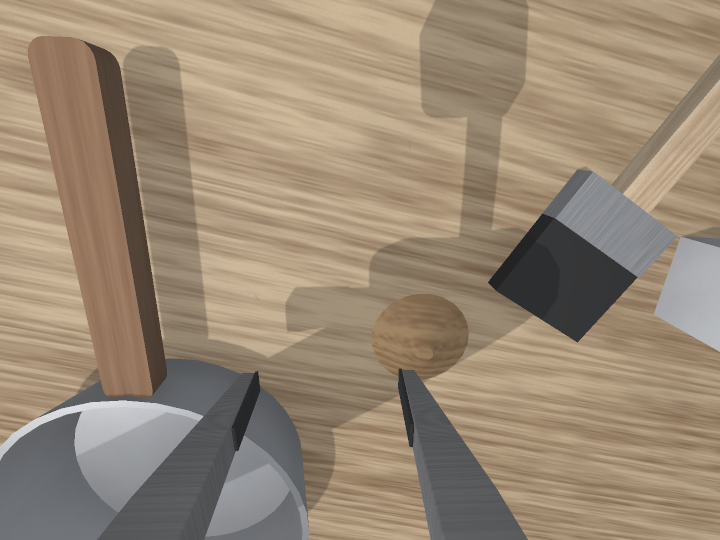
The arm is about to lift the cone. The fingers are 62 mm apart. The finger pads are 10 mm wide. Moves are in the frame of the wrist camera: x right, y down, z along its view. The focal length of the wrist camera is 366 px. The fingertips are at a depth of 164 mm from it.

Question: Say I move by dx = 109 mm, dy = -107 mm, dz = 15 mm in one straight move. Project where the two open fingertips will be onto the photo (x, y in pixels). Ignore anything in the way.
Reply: (491, 151) and (617, 150)

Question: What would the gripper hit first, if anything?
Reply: The paintbrush

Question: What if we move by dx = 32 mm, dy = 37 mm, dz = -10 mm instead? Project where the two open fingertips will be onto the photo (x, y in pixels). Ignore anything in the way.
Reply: (329, 476) and (477, 473)

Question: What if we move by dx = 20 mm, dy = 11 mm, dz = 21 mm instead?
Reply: (309, 389) and (432, 386)
